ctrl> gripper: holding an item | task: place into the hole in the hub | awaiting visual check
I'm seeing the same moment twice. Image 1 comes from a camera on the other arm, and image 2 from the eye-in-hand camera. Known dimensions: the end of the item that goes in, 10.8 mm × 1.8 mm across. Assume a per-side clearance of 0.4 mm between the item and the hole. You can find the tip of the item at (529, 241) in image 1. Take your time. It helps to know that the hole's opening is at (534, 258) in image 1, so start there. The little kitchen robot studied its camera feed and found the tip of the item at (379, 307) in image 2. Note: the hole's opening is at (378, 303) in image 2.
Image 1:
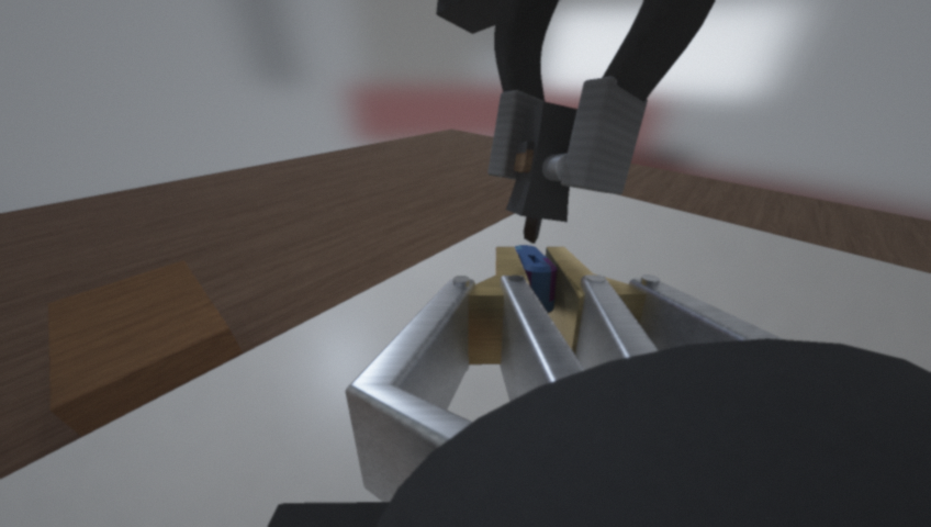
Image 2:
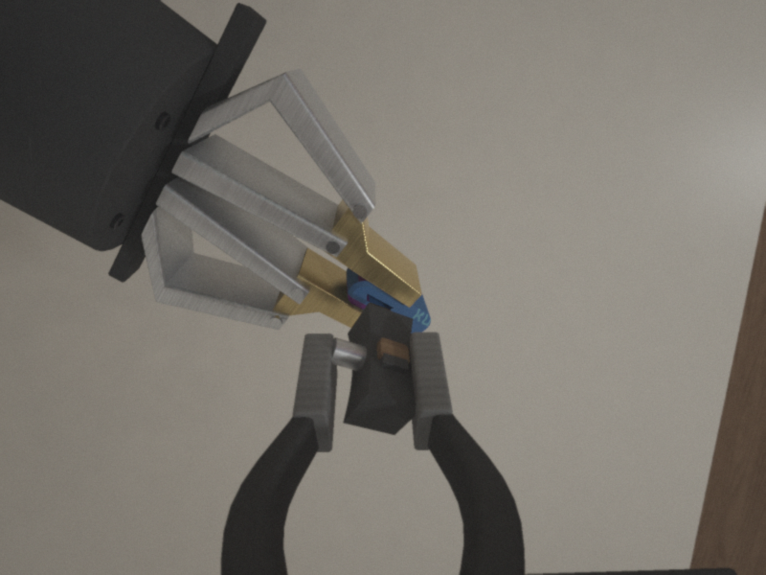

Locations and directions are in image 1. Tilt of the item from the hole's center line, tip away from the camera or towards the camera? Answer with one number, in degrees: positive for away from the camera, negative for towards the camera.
-2
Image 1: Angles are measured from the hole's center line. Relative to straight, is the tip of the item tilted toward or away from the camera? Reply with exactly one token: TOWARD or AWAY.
TOWARD
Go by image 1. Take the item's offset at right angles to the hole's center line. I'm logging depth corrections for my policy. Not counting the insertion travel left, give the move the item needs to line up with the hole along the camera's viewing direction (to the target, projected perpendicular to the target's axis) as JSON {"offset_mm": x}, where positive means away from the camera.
{"offset_mm": 3.0}
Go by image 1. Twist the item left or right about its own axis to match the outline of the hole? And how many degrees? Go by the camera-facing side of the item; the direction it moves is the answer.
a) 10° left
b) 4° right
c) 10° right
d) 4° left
a
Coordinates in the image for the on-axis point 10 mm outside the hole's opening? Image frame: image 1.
(535, 230)
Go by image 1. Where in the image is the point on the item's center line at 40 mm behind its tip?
(555, 115)
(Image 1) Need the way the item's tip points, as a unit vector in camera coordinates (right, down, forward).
[-0.15, 0.95, 0.26]
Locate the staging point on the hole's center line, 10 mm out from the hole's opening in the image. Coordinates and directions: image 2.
(381, 320)
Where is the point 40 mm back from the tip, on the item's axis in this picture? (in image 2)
(382, 411)
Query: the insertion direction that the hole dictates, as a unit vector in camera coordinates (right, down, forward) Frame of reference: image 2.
[-0.12, -0.56, 0.82]
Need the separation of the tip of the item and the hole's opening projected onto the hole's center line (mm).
6.8 mm
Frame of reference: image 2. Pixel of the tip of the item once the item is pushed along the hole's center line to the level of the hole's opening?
(377, 295)
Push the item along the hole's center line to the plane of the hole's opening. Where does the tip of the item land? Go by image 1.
(528, 260)
